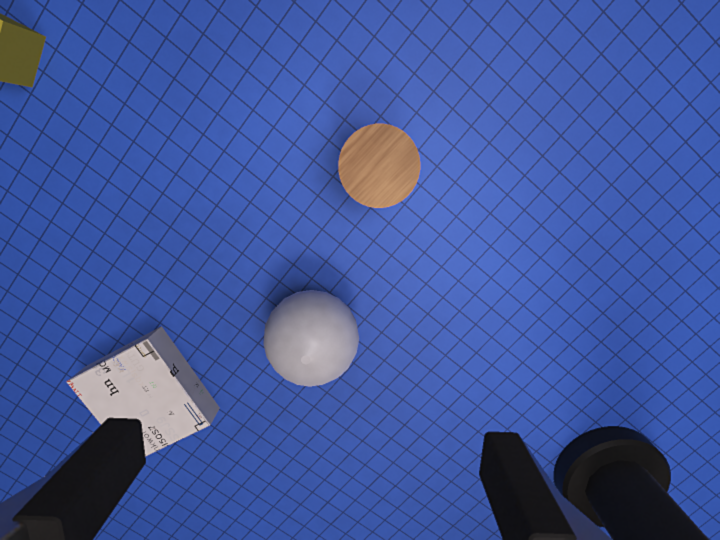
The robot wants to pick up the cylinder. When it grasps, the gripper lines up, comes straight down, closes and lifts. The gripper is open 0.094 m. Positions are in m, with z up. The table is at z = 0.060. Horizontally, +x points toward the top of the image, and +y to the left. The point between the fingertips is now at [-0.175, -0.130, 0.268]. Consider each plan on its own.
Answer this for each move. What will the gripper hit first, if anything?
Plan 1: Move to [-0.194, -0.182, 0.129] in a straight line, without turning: Nothing
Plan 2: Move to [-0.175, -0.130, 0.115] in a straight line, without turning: Nothing
